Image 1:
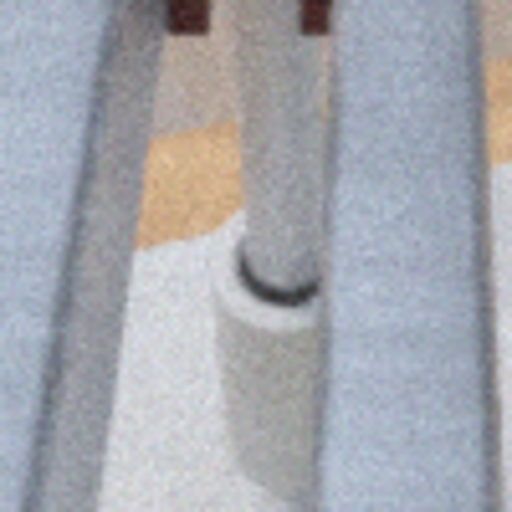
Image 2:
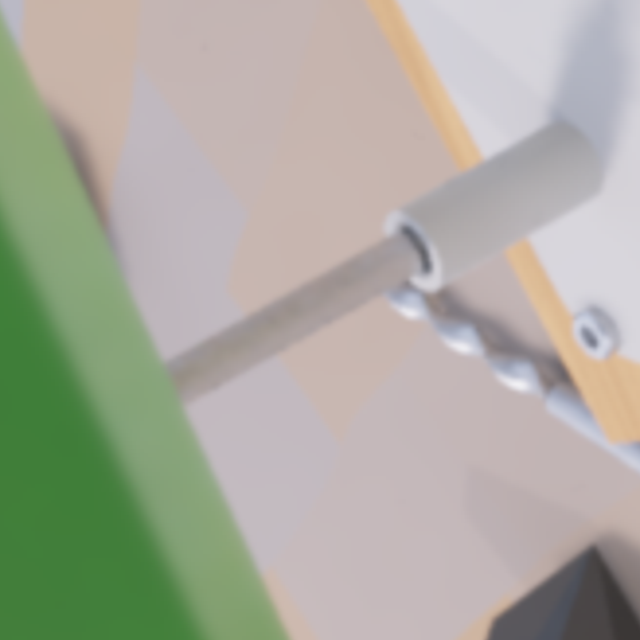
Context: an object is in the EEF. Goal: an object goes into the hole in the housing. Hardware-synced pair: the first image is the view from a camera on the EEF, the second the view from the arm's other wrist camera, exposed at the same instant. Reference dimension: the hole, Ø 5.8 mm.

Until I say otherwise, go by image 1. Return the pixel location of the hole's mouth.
x=286, y=261
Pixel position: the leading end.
x=288, y=256
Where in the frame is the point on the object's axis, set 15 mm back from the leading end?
x=281, y=119
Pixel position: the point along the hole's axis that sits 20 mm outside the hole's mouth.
x=275, y=75
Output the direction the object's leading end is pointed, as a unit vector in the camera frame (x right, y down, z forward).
[0.00, 0.69, 0.72]
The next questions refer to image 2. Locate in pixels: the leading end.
x=410, y=251
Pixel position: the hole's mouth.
x=412, y=251
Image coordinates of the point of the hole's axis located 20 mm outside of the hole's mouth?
x=257, y=340
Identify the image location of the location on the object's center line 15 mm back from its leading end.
x=293, y=316
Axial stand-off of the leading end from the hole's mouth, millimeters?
0.2 mm
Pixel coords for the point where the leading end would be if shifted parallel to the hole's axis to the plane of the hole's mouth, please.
x=411, y=250
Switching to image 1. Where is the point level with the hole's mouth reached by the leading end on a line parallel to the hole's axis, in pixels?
x=288, y=258
